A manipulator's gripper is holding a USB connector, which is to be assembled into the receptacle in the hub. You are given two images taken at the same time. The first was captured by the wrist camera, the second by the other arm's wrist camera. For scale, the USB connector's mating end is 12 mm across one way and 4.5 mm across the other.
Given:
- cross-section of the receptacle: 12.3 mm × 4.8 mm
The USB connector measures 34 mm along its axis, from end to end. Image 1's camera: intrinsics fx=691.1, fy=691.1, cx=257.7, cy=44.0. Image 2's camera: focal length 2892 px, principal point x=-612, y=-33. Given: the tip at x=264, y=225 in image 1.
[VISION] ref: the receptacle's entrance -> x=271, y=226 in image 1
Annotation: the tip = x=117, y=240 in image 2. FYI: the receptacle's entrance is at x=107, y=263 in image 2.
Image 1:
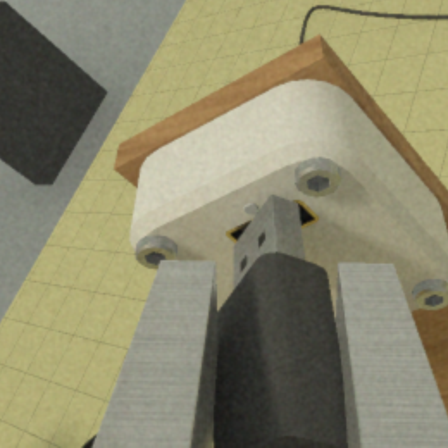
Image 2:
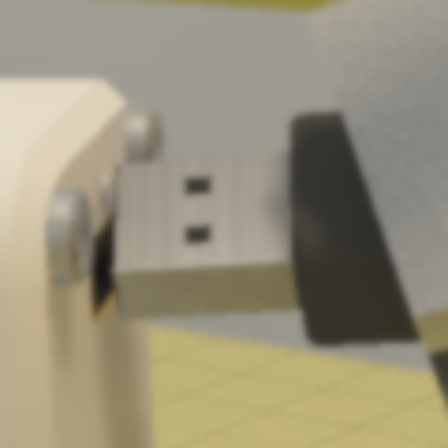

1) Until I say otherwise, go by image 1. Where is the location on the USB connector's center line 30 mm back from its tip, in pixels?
x=279, y=434

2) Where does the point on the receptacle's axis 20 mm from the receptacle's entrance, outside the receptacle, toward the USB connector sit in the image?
x=275, y=359

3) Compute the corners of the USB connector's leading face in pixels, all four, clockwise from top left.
x=270, y=192, x=298, y=202, x=259, y=255, x=232, y=246

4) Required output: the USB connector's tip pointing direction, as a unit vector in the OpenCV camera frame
[-0.04, -0.53, 0.85]

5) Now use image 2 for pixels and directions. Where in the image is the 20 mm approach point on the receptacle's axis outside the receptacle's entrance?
x=410, y=270

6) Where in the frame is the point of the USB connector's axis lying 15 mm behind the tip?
x=343, y=226

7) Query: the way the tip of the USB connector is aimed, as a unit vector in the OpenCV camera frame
[-0.94, 0.10, 0.34]

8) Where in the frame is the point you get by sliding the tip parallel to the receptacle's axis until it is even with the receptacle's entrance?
x=105, y=240

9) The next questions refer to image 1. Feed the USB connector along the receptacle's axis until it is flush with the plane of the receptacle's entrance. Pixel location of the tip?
x=264, y=220

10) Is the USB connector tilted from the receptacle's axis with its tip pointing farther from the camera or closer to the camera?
farther

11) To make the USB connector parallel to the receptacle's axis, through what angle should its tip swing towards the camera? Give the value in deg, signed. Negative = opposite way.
6

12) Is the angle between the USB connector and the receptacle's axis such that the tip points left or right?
left

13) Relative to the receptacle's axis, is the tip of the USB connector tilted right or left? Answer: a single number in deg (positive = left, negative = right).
2

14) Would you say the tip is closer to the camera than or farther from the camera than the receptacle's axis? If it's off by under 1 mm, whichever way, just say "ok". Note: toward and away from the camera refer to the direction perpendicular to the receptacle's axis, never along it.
closer

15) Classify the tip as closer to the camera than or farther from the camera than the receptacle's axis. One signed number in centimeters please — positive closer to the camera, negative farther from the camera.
0.1

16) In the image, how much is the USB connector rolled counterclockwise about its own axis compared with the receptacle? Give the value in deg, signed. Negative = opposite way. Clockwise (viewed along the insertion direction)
27

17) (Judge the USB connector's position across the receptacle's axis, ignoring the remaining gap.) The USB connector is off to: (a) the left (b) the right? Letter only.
a

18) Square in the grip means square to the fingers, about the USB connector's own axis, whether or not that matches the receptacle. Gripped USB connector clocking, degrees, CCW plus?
-28°

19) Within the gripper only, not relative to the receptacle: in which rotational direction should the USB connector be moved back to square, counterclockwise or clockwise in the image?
Counterclockwise

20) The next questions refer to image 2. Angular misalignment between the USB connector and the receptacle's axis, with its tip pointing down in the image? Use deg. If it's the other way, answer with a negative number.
5
